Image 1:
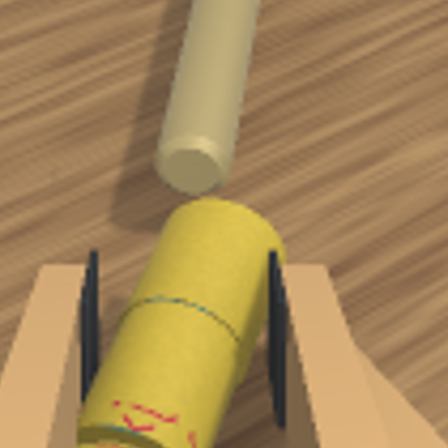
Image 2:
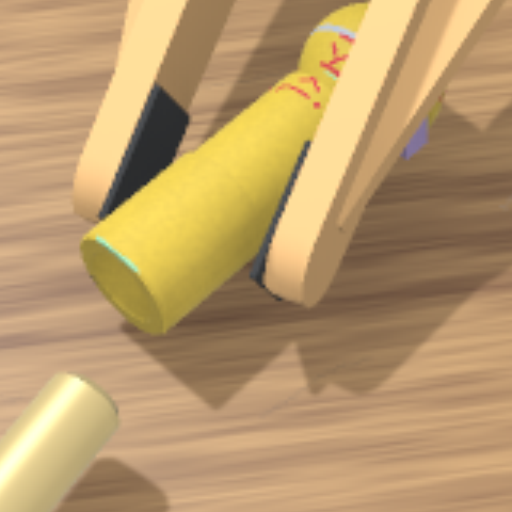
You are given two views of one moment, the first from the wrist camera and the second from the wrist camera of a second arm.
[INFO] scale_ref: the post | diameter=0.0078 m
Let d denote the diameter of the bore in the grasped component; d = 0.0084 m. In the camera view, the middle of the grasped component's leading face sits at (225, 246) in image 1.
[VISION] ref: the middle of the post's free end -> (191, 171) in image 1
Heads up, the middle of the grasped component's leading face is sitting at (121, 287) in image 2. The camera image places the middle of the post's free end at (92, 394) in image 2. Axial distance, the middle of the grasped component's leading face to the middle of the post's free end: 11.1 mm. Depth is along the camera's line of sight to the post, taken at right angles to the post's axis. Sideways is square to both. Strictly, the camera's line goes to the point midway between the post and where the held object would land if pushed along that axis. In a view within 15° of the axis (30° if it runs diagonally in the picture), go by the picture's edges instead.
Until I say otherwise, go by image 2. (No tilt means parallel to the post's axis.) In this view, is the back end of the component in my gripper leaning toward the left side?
No
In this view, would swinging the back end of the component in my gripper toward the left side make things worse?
No
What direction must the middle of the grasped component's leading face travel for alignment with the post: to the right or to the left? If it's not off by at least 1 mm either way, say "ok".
right
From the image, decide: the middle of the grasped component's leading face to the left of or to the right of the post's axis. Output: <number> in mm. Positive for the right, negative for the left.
-4.3
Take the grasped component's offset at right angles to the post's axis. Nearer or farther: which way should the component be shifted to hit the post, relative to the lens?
Nearer
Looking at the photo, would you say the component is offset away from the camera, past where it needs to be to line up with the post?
Yes
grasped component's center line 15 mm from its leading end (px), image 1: (176, 358)
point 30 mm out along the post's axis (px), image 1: (145, 390)
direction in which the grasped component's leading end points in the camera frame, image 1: [0.31, -0.55, 0.77]
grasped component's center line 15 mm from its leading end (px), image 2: (231, 195)
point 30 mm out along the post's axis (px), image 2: (272, 175)
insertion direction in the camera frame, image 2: [-0.56, 0.74, -0.37]
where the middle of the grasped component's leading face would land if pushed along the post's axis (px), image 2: (52, 370)
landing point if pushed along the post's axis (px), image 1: (237, 174)
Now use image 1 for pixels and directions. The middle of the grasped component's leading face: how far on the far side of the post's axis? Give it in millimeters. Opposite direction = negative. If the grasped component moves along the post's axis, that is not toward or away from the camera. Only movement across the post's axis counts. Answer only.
-0.8
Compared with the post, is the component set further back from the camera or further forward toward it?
Further forward
